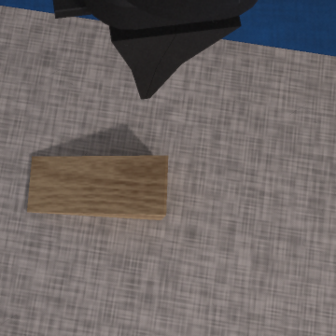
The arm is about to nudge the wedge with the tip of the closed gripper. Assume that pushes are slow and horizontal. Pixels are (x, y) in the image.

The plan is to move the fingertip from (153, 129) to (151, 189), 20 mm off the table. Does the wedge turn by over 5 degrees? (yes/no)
yes
